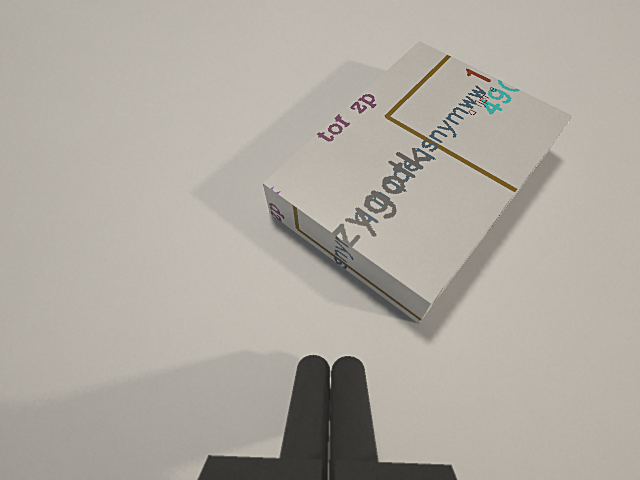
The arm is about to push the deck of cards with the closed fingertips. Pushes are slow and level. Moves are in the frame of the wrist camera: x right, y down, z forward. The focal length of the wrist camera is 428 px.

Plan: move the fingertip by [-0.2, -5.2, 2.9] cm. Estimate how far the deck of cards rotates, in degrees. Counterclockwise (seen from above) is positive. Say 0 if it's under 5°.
-19

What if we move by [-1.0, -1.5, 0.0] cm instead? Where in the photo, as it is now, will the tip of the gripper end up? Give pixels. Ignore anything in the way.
[294, 329]

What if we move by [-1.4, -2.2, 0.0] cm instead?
[279, 304]

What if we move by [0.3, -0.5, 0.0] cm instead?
[340, 366]
